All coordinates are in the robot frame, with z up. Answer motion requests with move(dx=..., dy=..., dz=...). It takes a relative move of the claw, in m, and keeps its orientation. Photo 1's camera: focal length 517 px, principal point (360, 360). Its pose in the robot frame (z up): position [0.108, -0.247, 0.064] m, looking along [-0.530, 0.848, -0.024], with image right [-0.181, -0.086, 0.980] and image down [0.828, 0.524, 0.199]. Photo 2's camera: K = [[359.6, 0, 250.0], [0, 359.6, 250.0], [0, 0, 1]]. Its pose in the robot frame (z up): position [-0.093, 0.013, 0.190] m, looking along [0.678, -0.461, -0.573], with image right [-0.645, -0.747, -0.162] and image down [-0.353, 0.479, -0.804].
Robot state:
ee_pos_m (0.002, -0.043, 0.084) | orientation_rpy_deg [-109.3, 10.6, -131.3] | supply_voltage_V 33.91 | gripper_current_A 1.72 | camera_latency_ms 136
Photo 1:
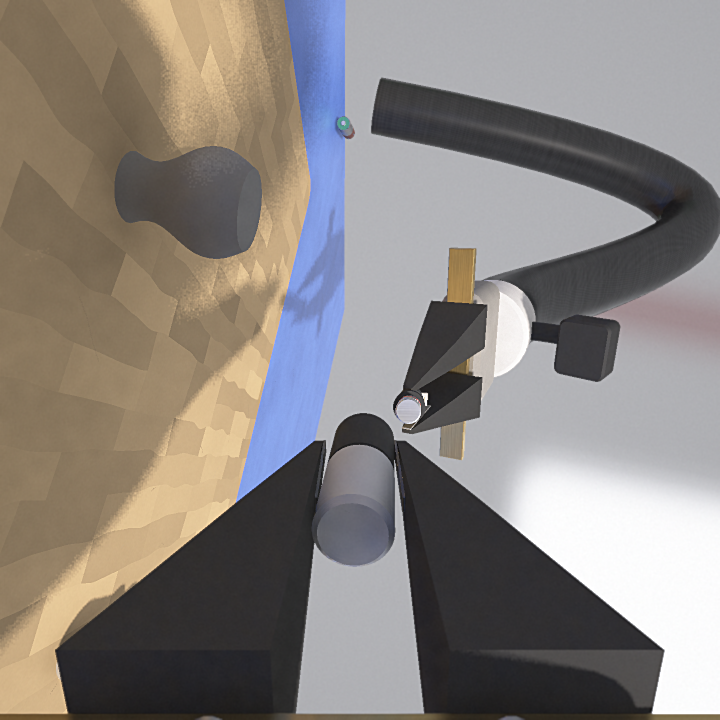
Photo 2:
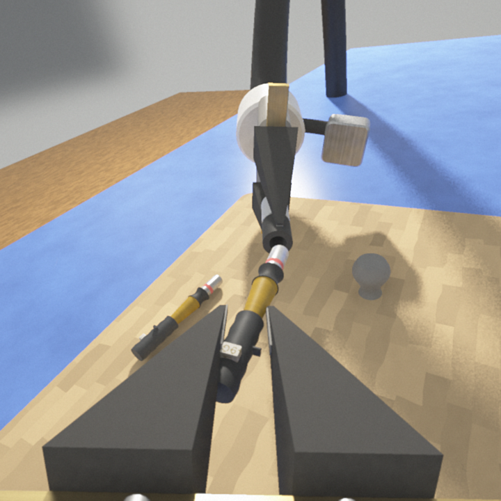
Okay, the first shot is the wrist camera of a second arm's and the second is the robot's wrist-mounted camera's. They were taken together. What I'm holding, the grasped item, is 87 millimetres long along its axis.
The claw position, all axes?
(0.002, -0.043, 0.084)
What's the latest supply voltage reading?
33.91 V
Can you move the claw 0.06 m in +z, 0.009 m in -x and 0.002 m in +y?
move(dx=-0.009, dy=0.002, dz=0.060)
